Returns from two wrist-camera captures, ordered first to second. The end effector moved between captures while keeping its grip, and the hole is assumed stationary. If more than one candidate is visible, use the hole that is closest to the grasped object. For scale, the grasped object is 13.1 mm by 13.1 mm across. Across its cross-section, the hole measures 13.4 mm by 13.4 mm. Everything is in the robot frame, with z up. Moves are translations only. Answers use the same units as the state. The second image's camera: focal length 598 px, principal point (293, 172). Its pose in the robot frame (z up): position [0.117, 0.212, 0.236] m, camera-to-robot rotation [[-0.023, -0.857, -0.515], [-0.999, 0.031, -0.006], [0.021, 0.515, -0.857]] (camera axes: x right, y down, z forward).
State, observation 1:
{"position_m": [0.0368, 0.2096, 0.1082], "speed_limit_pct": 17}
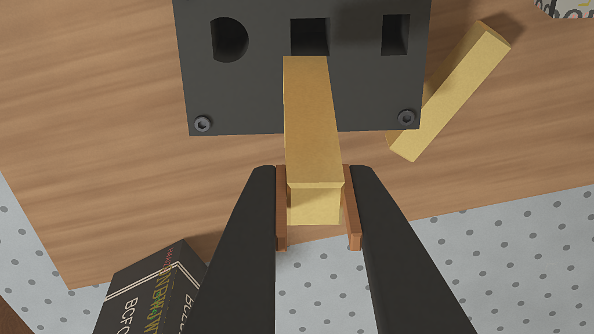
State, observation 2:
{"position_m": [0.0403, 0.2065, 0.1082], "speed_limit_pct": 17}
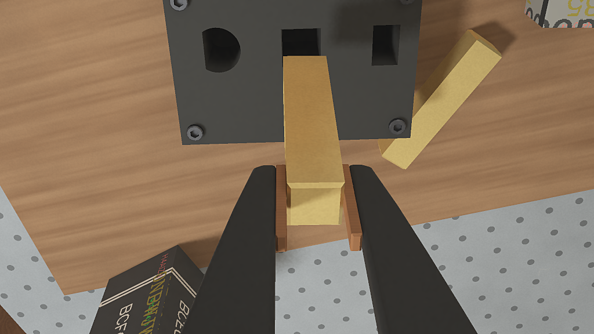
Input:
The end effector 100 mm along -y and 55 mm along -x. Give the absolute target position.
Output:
[-0.0147, 0.1065, 0.1082]
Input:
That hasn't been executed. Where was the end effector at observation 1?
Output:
[0.0368, 0.2096, 0.1082]
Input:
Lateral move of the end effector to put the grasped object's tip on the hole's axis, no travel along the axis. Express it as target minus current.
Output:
[-0.0001, 0.0000, 0.0000]
